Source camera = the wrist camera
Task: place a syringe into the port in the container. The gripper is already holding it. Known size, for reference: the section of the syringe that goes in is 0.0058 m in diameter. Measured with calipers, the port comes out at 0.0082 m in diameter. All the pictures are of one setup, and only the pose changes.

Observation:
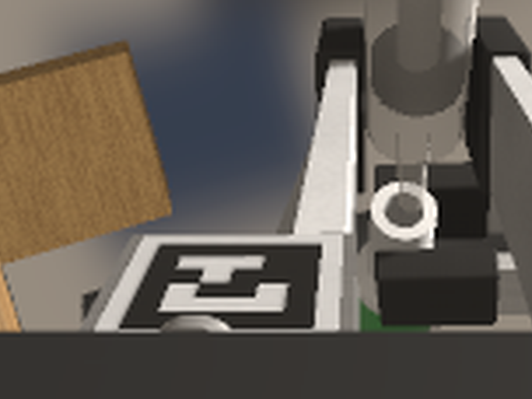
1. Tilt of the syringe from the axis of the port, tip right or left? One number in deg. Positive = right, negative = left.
2

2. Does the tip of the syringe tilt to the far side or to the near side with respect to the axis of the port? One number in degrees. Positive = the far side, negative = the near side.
0

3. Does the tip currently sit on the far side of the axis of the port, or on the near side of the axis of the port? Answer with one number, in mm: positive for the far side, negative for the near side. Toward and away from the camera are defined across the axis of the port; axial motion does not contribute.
-3.7
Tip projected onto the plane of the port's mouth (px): [407, 226]
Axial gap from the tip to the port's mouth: 9.5 mm

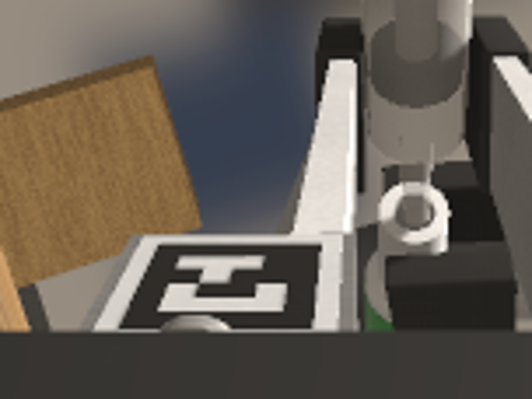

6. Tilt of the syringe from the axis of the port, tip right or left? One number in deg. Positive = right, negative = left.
2

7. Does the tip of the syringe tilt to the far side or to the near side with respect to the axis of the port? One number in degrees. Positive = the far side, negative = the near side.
-7

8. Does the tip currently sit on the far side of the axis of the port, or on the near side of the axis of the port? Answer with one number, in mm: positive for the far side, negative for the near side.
-1.9
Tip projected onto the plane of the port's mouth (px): [415, 220]
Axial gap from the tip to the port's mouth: 1.5 mm

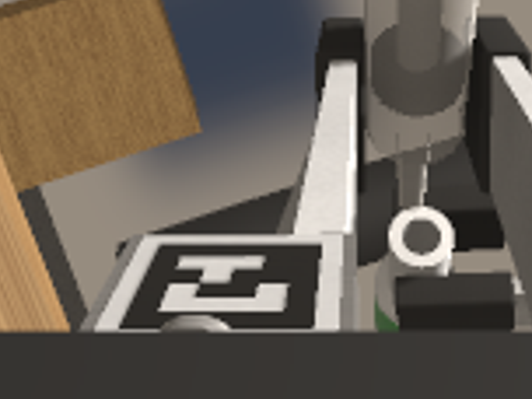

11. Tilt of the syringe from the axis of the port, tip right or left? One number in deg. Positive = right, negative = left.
1

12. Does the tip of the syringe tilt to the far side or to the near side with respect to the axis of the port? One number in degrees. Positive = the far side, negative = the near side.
-6

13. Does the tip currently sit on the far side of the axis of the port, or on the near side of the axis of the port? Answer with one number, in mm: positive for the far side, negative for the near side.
-1.0
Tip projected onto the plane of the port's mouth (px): [408, 239]
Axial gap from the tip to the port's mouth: 17.5 mm

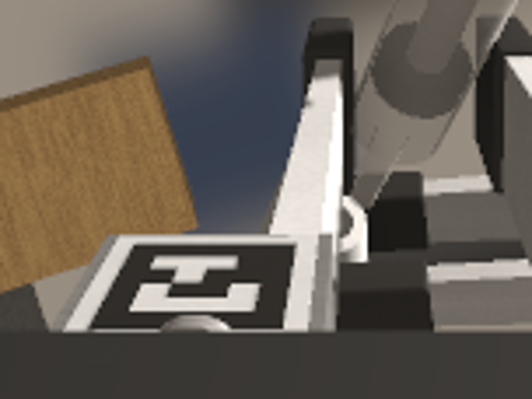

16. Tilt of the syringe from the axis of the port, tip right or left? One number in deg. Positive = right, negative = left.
-15

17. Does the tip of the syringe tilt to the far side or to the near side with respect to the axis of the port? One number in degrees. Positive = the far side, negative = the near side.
1

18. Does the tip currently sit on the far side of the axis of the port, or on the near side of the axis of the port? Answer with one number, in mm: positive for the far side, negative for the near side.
-0.4
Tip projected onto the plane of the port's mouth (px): [362, 223]
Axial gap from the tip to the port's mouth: 9.2 mm

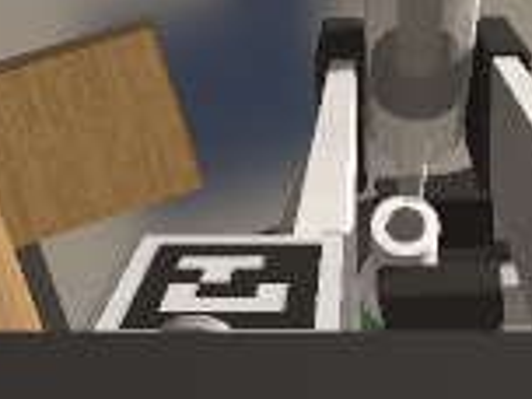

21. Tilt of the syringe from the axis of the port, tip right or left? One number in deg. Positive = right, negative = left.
0

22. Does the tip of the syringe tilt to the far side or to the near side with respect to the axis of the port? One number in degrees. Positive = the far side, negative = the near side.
1

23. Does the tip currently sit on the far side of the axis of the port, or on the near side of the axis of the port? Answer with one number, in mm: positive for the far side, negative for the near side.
2.2
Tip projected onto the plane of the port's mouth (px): [409, 215]
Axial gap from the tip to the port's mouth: 8.8 mm
